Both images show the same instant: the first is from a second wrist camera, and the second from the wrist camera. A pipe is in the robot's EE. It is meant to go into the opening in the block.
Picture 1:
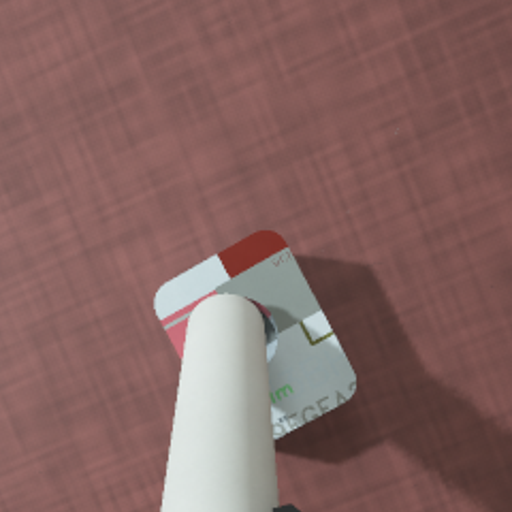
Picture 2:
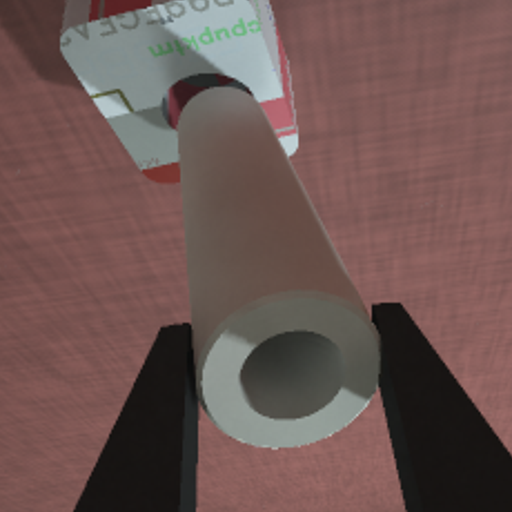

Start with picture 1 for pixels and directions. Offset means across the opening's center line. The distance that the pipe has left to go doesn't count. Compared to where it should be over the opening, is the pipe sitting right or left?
left

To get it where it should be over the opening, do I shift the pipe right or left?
right

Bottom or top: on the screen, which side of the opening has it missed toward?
top

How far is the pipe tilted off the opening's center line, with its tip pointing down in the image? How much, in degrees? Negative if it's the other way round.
-31

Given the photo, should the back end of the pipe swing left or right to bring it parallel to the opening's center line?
Left
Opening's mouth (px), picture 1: [238, 337]
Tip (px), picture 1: [225, 330]
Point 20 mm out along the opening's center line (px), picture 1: [236, 332]
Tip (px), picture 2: [223, 131]
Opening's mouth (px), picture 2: [209, 108]
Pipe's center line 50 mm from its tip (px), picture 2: [240, 191]
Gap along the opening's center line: 7.3 mm
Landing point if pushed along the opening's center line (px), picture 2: [222, 114]
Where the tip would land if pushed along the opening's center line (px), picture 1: [227, 332]

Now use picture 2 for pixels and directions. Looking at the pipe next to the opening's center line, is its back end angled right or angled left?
Right
